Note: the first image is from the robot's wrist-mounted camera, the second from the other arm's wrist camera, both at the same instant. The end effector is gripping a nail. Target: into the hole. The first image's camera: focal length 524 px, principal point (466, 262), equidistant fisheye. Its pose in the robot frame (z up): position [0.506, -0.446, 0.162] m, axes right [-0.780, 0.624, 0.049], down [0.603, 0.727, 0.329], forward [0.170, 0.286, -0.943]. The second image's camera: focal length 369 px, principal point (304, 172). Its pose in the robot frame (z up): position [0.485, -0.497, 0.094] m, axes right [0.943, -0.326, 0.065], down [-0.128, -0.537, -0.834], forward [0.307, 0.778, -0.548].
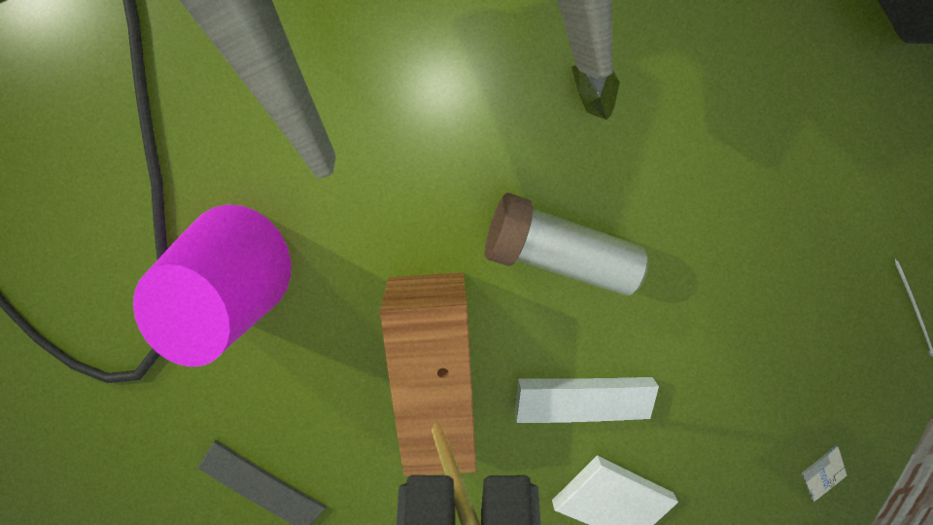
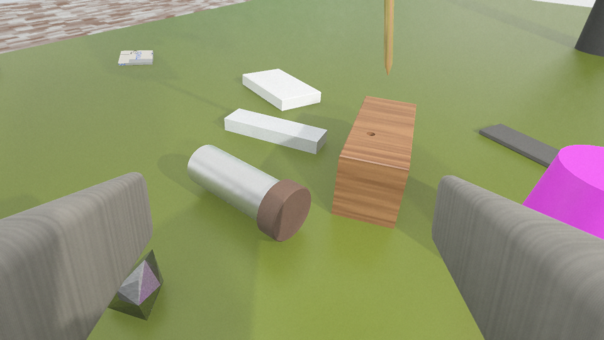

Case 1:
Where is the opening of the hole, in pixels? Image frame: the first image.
(442, 373)
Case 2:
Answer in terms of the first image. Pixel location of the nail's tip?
(435, 423)
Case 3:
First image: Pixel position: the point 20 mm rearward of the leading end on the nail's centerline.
(446, 455)
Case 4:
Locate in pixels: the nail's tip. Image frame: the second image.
(387, 75)
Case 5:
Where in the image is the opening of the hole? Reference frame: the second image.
(370, 133)
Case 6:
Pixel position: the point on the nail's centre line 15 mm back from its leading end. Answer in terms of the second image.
(388, 35)
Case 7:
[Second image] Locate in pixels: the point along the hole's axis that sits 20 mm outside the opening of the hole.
(379, 85)
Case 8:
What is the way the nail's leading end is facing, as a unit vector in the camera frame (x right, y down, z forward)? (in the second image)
[0.14, 0.70, 0.70]
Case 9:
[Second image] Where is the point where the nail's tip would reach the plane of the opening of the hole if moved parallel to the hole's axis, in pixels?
(376, 134)
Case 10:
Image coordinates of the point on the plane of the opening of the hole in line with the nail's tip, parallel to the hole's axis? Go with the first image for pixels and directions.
(435, 375)
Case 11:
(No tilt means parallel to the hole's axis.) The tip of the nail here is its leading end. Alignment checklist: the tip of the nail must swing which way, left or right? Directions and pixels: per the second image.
left
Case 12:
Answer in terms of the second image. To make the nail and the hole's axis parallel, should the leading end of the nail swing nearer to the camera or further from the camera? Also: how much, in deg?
nearer, 14°
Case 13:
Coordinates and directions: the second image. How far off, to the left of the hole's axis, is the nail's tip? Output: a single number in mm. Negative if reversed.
-2
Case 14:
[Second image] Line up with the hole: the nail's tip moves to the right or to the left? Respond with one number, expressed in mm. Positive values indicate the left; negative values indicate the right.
2
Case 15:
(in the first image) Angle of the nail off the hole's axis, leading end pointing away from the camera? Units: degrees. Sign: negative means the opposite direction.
15
